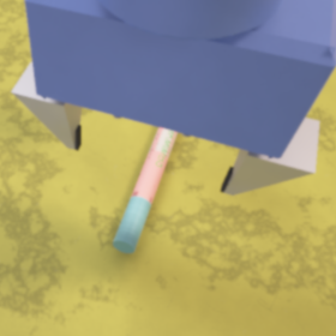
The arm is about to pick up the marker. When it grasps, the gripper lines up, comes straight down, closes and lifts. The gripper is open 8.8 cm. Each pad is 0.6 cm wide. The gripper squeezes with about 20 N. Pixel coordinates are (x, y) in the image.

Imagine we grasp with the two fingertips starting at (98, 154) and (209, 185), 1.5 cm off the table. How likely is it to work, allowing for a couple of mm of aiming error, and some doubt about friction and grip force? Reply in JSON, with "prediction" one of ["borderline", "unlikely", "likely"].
{"prediction": "unlikely"}
